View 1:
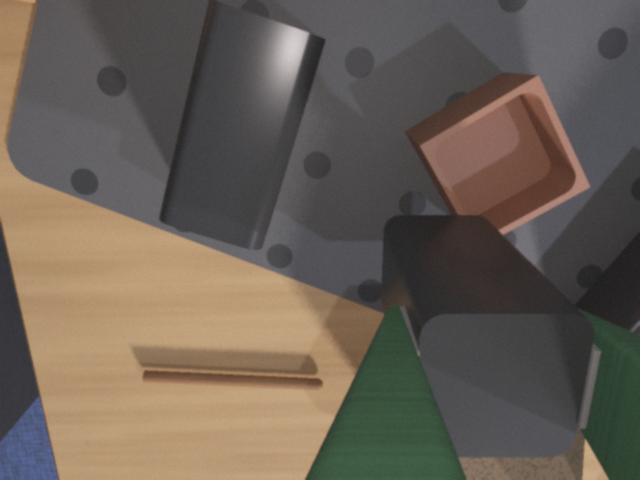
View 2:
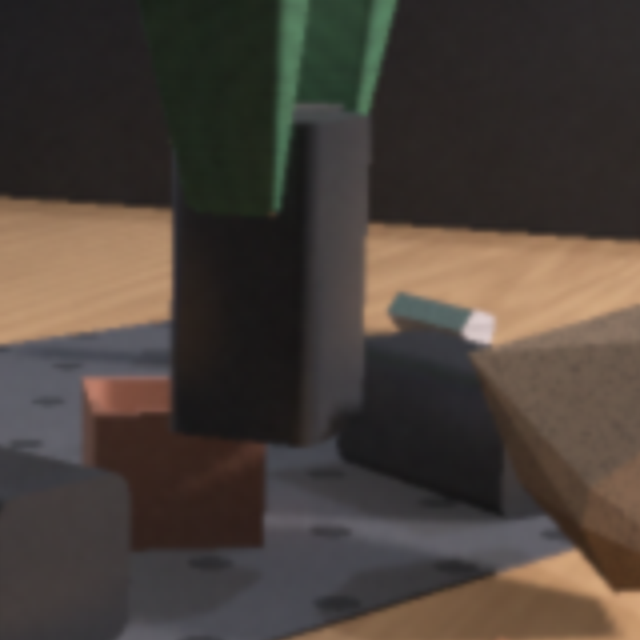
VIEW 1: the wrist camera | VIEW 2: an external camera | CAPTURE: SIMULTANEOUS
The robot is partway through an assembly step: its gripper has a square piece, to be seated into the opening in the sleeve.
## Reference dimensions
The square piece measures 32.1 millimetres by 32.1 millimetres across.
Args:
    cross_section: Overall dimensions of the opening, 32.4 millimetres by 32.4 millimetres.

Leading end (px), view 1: (435, 265)
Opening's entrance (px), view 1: (506, 166)
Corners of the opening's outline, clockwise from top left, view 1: (429, 148), (534, 85), (581, 184), (480, 240)
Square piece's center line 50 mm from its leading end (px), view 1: (481, 353)
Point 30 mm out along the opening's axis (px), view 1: (548, 192)
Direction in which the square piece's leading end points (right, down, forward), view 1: [0.00, -0.32, 0.95]
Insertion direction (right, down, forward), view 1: [0.00, -0.32, 0.95]
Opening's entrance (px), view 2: (171, 394)
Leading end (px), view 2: (267, 424)
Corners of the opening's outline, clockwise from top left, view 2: (92, 380), (235, 378), (256, 409), (102, 411)
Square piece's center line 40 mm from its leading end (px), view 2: (270, 229)
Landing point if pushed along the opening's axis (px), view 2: (267, 425)
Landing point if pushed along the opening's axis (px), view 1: (434, 265)

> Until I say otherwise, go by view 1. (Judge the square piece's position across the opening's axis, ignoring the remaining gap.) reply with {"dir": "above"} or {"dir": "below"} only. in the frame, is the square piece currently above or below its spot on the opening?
{"dir": "below"}

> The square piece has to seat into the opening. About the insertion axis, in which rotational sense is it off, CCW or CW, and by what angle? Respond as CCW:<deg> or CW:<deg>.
CW:32

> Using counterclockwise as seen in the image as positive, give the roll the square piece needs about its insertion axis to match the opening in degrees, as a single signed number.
32
